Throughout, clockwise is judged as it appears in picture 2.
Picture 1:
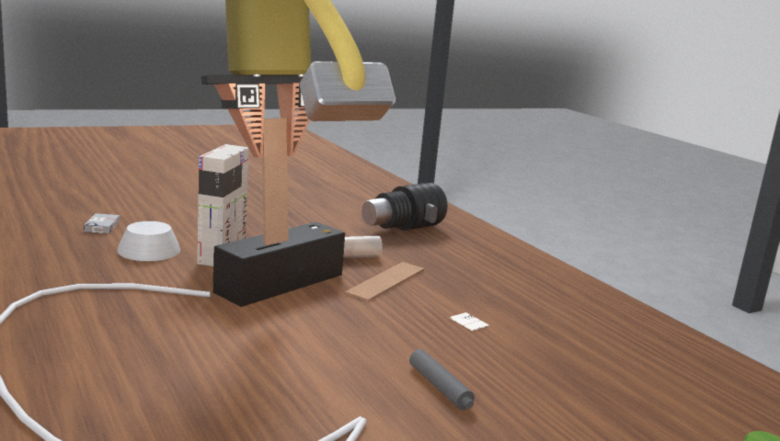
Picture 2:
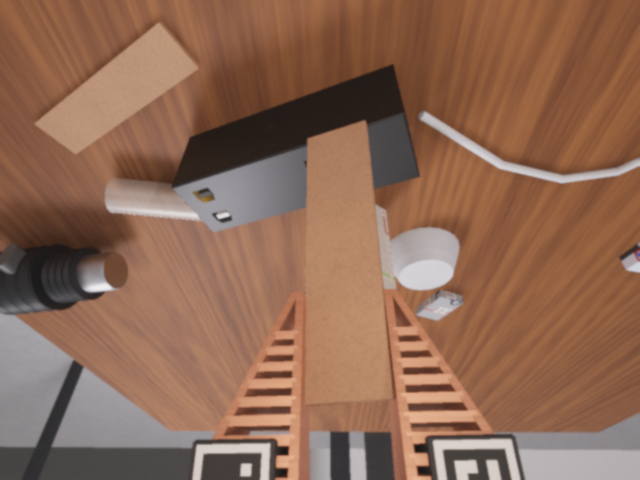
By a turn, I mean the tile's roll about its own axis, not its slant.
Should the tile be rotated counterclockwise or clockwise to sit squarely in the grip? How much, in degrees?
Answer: 18 degrees clockwise
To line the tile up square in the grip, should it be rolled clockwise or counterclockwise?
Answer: clockwise
